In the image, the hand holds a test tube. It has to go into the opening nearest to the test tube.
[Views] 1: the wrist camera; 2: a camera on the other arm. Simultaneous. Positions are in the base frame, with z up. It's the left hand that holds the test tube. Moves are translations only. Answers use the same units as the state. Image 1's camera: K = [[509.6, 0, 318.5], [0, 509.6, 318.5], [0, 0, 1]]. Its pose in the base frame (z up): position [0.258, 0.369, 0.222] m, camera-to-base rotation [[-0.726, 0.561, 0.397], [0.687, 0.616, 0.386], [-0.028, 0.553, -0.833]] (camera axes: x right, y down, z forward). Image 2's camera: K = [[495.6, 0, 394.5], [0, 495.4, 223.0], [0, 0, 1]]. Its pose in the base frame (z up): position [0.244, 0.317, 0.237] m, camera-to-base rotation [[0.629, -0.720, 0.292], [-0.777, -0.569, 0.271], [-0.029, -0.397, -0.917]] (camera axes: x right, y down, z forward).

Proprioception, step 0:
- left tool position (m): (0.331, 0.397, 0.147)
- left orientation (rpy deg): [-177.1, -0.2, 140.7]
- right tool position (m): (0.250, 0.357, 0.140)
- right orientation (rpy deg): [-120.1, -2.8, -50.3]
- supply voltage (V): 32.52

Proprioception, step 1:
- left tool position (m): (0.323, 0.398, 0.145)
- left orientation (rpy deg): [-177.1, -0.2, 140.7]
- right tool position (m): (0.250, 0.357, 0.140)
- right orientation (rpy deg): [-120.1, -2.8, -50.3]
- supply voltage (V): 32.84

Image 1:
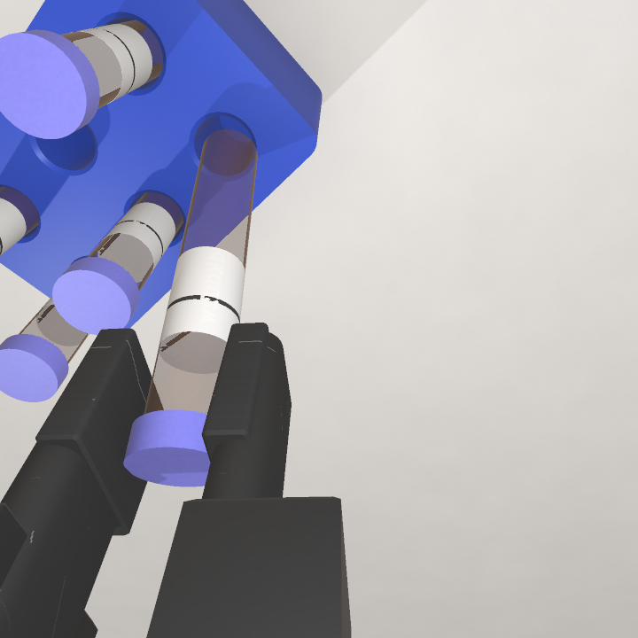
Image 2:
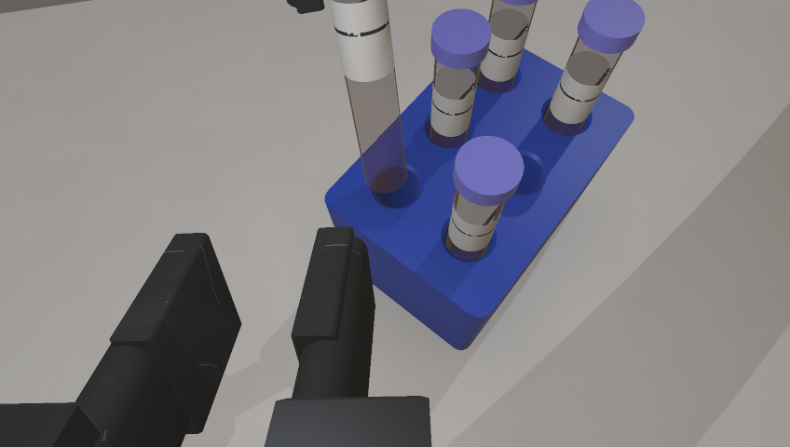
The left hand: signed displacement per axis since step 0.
(-0.008, 0.001, -0.002)
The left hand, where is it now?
(0.323, 0.398, 0.145)
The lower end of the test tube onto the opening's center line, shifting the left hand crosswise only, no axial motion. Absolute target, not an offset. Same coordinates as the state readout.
(0.326, 0.396, 0.145)
